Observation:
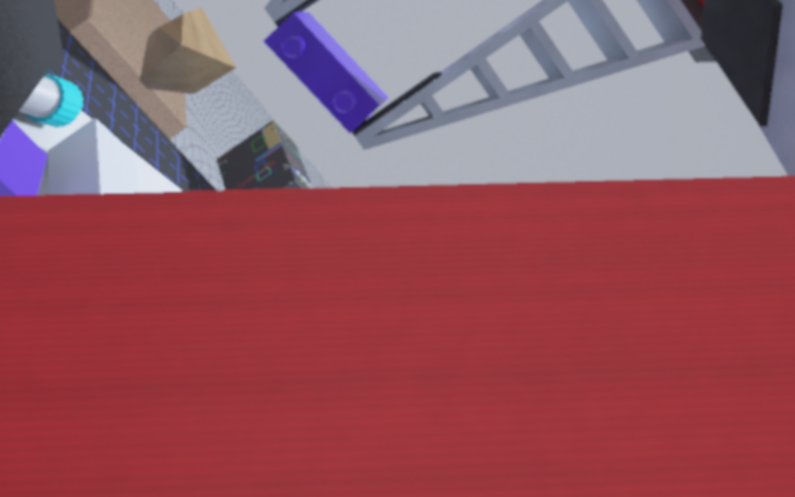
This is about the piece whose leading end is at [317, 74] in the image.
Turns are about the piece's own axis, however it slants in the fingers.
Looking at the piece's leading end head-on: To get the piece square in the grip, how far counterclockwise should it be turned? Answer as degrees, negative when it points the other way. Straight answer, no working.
-8.4

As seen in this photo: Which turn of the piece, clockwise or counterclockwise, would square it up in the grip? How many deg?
clockwise, 8.4°

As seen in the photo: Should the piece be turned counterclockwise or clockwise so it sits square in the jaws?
clockwise

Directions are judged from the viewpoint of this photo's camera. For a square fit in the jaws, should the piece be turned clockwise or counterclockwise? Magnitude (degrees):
clockwise, 8.4°
